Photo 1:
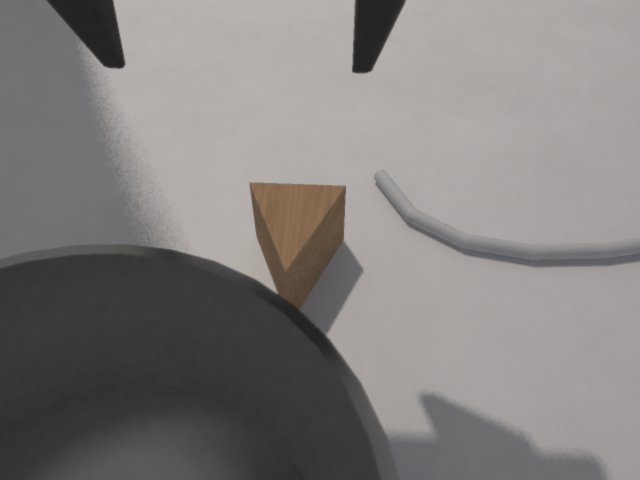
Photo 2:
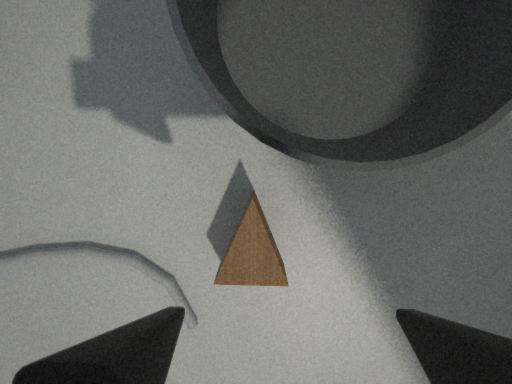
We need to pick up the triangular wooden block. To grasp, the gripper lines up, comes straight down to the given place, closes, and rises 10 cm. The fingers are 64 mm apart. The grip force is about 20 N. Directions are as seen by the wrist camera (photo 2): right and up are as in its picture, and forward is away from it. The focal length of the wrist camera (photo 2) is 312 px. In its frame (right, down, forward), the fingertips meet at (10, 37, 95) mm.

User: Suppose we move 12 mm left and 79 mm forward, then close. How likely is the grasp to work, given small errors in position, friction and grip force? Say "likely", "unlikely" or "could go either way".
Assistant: likely

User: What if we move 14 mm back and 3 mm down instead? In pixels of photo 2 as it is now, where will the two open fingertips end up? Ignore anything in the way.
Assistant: (172, 345) and (420, 347)

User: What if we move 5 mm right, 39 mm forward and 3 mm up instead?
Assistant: (217, 269) and (367, 270)

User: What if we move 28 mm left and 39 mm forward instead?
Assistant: (141, 277) and (290, 278)

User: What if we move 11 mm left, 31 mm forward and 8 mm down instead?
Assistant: (174, 301) and (333, 303)
